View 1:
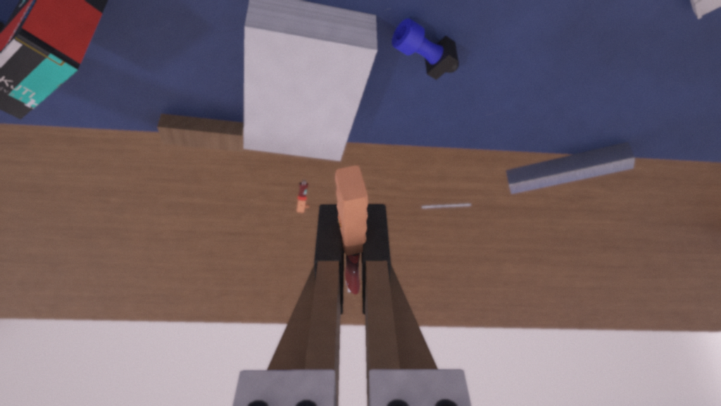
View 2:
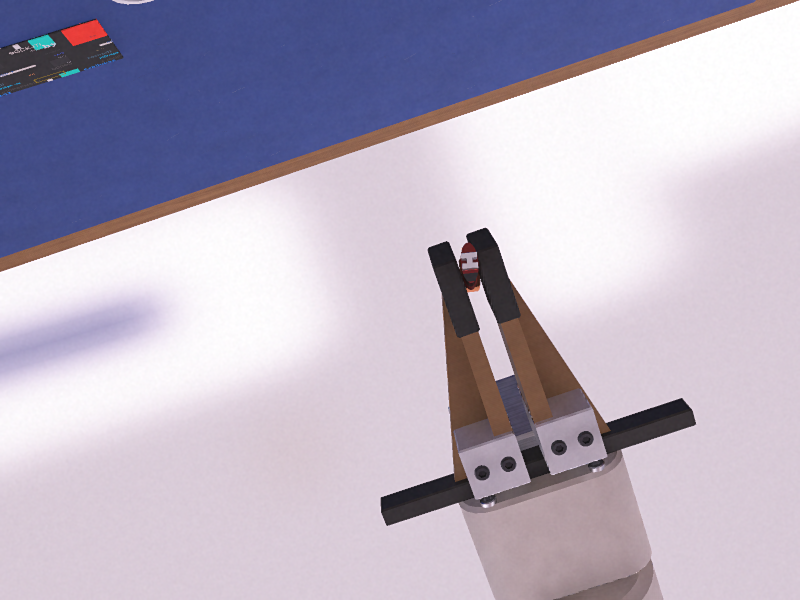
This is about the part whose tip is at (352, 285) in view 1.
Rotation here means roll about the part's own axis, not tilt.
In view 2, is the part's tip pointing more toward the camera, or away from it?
Toward

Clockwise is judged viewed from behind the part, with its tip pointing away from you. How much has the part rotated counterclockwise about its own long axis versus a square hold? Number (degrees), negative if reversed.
+13

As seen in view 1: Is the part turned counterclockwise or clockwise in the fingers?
Counterclockwise

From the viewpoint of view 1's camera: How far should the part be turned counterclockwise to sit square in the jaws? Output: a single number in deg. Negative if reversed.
-13

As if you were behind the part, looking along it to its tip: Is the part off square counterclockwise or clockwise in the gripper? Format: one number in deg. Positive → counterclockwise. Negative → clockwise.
+13
